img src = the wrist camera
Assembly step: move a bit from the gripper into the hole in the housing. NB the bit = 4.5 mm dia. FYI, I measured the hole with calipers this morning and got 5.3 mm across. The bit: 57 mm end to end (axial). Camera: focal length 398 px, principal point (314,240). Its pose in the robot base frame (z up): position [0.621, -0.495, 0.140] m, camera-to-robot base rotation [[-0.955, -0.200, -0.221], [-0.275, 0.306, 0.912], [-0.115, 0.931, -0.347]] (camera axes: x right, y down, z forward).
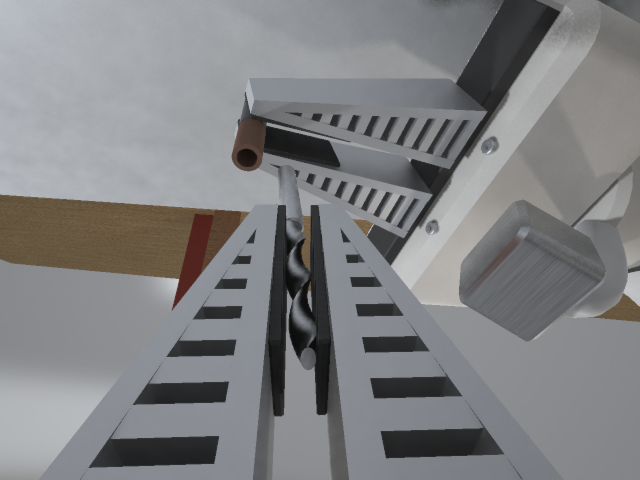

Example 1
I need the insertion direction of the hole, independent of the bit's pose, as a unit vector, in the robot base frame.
[0.00, 0.50, -0.87]

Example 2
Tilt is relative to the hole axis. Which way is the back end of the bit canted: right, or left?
It's canted right.

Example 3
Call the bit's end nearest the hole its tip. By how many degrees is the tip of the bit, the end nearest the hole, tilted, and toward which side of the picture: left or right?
3° to the left

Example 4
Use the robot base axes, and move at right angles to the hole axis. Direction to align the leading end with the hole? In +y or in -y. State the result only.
+y

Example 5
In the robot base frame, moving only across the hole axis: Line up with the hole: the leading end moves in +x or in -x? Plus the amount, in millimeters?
+x, 9.9 mm

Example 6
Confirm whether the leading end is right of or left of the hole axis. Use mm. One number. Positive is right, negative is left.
10.0

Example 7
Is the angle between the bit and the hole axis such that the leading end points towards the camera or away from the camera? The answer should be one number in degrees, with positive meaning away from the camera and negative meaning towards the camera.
7

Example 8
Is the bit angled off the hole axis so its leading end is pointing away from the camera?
yes

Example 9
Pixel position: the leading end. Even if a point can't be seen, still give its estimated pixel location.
(286,172)

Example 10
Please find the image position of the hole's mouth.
(247,158)

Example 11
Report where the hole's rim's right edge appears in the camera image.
(257,159)

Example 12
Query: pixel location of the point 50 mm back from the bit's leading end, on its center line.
(303,319)

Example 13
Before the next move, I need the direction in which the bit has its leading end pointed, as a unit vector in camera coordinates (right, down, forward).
[-0.11, -0.56, 0.82]

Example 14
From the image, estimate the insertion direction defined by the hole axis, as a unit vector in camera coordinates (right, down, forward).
[-0.04, -0.66, 0.75]

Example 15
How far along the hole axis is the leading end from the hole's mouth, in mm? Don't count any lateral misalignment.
5.8 mm

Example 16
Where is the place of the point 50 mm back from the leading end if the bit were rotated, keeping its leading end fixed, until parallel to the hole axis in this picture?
(280,347)

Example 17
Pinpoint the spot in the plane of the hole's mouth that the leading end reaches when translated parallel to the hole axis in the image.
(286,160)

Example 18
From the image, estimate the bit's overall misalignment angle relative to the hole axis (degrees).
8 degrees

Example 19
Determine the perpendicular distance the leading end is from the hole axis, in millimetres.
10.1 mm
